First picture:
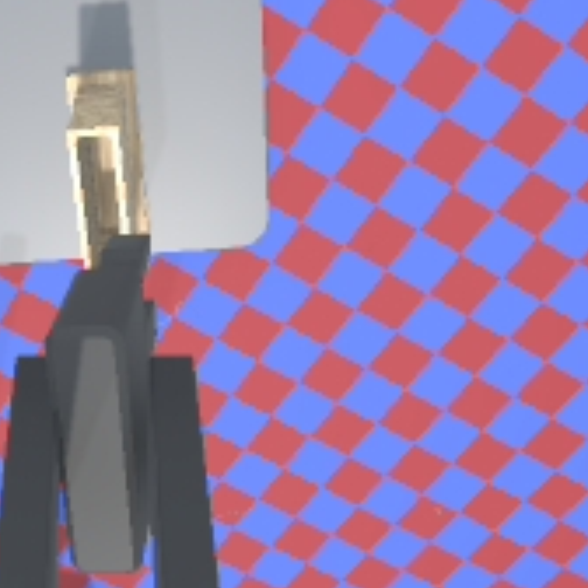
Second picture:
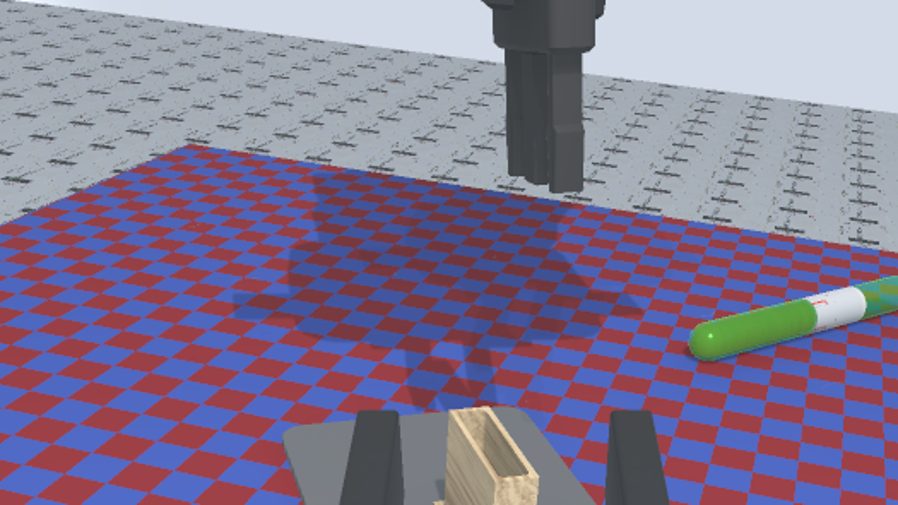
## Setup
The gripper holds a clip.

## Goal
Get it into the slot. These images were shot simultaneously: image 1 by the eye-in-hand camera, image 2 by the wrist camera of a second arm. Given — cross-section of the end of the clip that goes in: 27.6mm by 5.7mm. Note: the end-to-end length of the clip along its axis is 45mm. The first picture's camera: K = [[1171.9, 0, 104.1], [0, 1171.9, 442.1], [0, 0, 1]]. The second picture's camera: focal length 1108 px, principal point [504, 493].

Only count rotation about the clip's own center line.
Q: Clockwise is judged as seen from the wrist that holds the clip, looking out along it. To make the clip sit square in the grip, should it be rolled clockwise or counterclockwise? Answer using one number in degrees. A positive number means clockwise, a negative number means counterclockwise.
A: 5
